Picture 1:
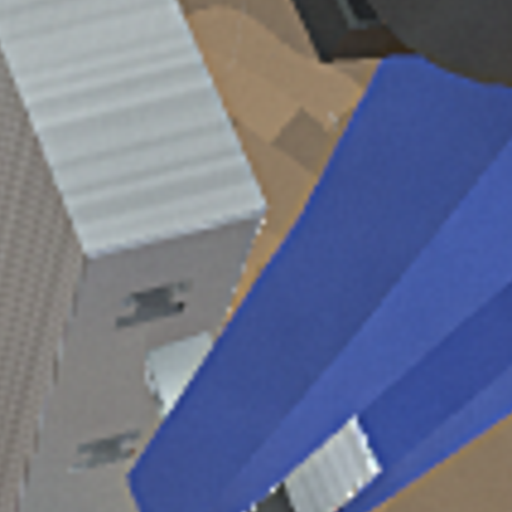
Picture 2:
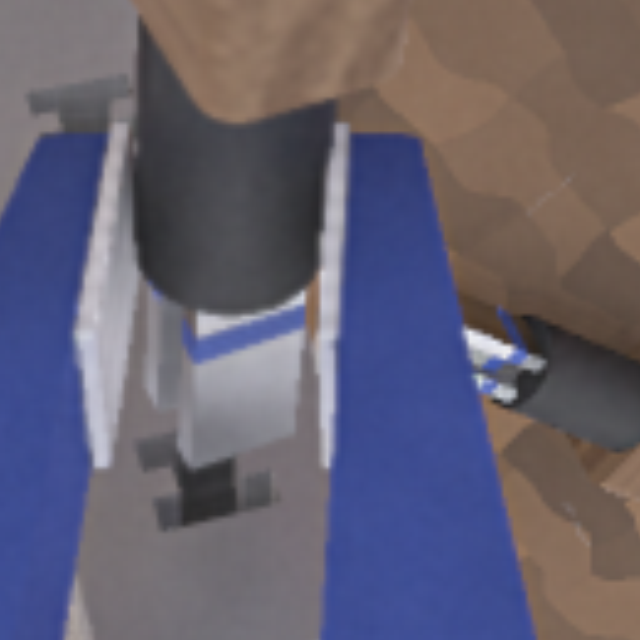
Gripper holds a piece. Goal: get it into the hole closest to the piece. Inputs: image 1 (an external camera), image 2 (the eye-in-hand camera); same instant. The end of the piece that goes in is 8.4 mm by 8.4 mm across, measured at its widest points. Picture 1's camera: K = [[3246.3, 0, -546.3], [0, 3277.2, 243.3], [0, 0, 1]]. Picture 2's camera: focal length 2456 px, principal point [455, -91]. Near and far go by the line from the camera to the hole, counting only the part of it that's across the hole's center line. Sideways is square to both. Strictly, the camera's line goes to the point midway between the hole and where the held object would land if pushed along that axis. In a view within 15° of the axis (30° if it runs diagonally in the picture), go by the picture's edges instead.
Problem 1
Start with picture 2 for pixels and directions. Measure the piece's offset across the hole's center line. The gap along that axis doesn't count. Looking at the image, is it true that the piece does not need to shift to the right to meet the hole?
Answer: Yes
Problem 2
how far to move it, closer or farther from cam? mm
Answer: farther, 2.4 mm
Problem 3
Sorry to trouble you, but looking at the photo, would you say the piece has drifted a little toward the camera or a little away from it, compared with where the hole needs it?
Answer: toward
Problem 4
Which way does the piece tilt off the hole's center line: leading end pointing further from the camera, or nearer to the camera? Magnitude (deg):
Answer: 3° further
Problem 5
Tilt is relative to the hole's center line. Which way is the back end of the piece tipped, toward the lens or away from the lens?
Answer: Toward the lens
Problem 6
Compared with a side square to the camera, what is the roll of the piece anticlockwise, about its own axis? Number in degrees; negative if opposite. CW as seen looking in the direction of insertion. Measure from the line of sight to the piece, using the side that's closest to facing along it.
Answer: +27
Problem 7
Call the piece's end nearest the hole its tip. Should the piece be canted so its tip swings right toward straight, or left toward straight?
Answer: Right
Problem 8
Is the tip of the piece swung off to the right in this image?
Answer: No.
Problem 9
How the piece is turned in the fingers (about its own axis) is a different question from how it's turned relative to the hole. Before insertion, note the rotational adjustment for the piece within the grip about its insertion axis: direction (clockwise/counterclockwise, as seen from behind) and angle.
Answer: Clockwise, 28°
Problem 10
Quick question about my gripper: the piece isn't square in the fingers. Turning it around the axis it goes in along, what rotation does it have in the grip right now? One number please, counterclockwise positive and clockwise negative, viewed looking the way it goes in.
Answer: 28°
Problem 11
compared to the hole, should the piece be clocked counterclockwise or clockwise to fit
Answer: clockwise
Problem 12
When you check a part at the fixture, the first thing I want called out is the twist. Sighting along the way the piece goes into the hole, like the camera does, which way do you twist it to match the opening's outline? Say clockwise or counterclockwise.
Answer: clockwise
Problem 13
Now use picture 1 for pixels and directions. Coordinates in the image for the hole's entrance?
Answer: [153, 304]
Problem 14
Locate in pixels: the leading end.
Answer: [177, 356]
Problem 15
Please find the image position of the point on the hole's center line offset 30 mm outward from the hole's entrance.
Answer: [238, 508]
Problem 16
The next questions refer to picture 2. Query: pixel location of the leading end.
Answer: [219, 413]
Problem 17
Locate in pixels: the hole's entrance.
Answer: [207, 471]
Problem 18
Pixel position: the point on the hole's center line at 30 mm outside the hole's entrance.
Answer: [193, 184]
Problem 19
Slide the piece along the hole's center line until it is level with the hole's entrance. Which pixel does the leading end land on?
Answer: [222, 494]
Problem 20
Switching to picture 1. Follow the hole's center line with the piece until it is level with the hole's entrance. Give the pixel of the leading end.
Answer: [152, 296]
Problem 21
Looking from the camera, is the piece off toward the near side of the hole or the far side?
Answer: Near side
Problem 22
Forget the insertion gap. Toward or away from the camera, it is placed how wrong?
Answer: Too much toward the camera
